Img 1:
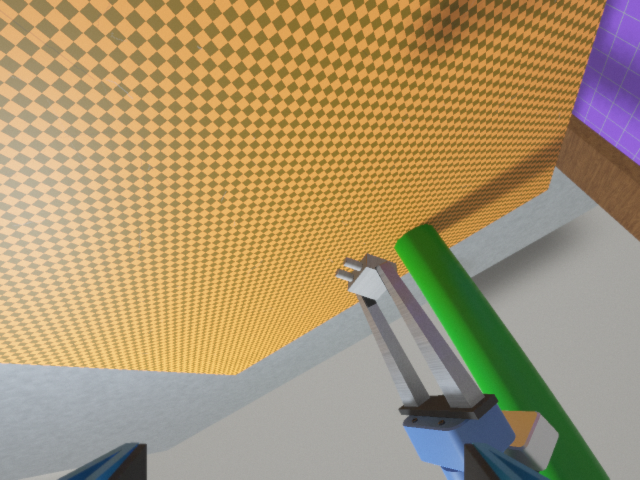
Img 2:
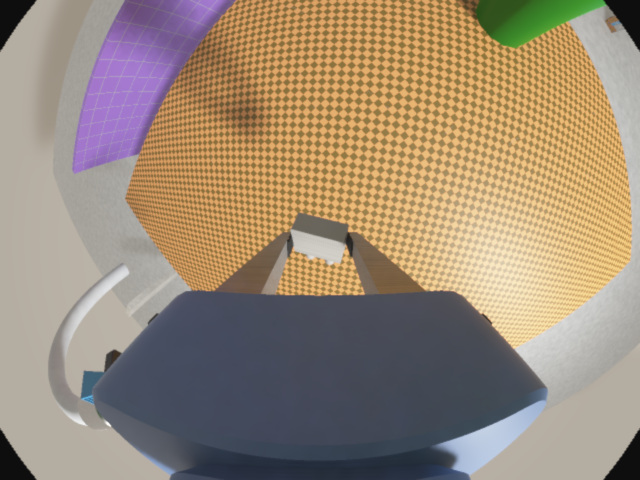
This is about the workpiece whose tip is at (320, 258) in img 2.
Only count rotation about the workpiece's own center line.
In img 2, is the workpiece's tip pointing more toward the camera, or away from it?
Away

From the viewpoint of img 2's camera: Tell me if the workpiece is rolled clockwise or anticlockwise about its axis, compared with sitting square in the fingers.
Clockwise
